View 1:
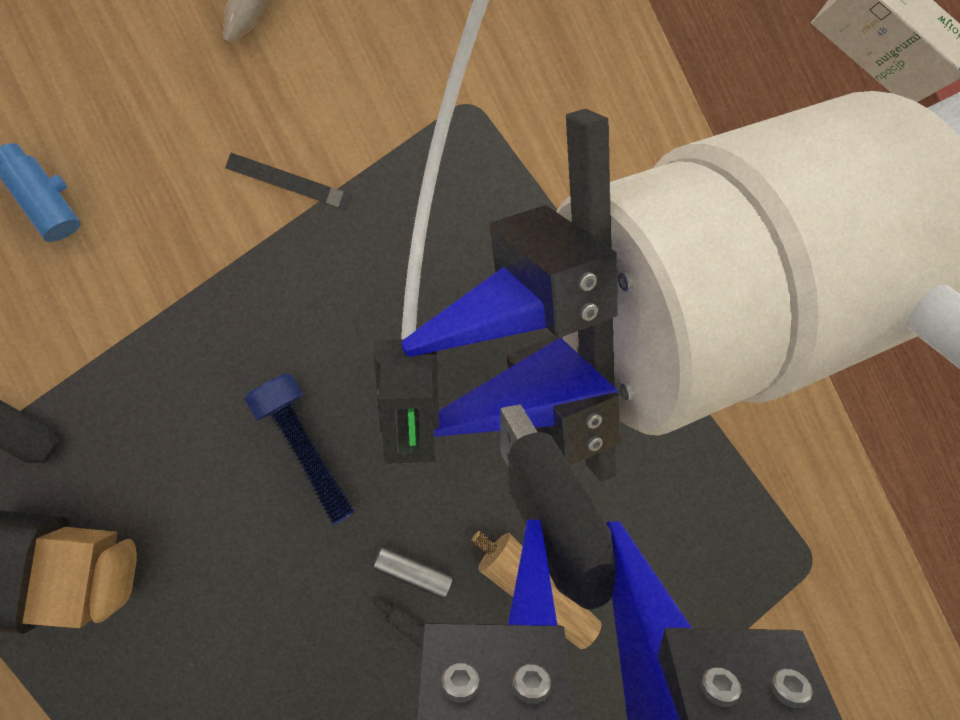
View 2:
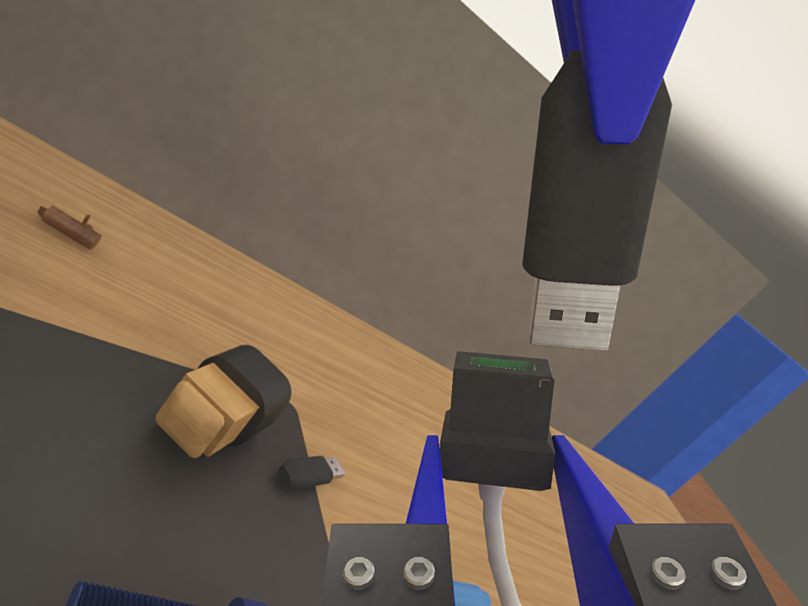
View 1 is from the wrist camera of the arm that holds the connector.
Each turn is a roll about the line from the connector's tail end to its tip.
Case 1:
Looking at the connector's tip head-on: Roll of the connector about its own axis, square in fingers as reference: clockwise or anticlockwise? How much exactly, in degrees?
clockwise, 3°
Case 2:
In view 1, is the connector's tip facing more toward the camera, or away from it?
away
